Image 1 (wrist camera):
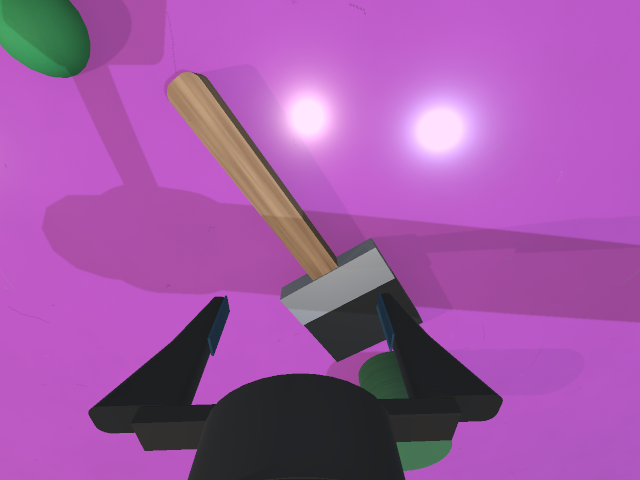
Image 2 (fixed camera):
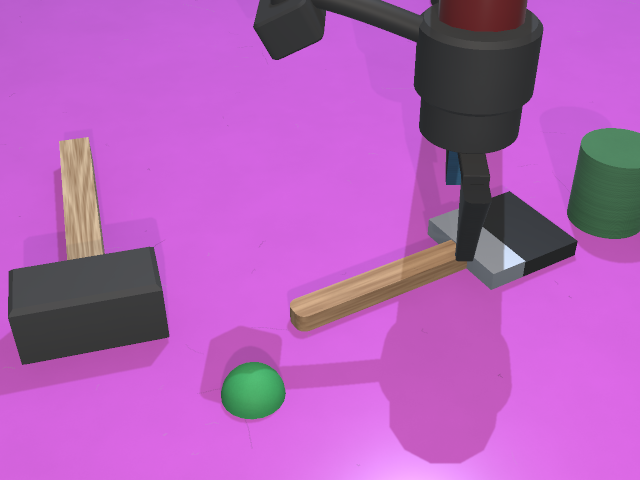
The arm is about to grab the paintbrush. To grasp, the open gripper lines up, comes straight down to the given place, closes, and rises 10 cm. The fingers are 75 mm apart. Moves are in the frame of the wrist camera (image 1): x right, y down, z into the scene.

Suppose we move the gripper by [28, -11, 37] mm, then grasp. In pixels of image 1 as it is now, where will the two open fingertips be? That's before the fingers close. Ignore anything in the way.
[291, 273] and [409, 271]

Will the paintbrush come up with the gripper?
Yes.
